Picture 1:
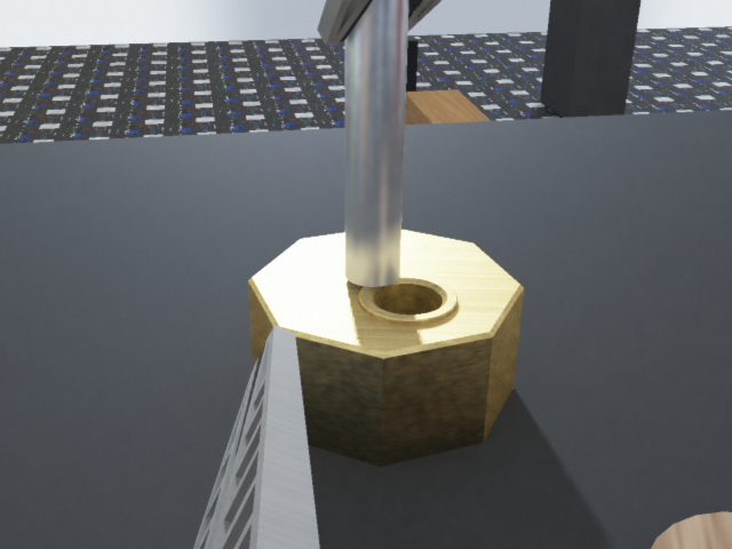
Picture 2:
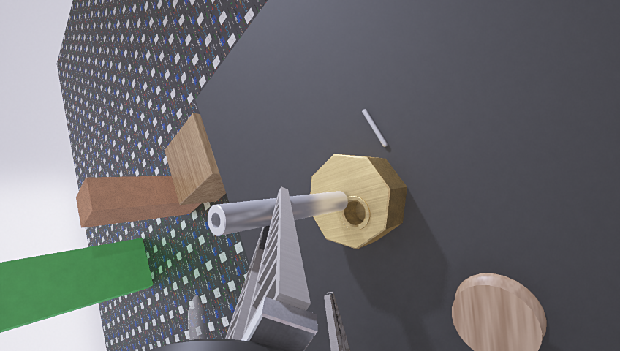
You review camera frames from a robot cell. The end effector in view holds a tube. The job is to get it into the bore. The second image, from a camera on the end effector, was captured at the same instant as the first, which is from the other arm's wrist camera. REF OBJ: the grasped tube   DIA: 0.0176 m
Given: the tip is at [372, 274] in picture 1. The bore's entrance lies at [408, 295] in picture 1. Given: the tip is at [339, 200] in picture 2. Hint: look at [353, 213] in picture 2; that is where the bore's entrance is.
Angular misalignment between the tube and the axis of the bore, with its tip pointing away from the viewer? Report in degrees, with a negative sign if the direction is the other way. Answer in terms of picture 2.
0

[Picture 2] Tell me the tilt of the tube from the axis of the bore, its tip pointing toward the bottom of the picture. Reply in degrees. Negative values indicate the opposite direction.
0

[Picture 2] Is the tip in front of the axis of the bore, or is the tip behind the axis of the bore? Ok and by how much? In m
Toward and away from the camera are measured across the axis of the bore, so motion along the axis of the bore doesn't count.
behind, 0.0117 m

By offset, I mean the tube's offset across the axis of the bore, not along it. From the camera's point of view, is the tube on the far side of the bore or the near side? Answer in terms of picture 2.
The far side

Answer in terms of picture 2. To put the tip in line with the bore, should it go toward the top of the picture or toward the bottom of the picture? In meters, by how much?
down, 0.0131 m

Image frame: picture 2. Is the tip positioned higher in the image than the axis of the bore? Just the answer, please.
yes
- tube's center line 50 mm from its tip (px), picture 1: [374, 121]
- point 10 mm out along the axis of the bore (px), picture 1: [409, 266]
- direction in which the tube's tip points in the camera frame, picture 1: [-0.01, 0.89, 0.45]
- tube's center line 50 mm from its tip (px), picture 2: [303, 206]
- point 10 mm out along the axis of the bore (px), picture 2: [347, 214]
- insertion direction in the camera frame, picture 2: [0.63, -0.03, 0.77]
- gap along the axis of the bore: 0.0002 m
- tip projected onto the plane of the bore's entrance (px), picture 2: [339, 200]
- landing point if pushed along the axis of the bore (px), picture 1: [372, 274]
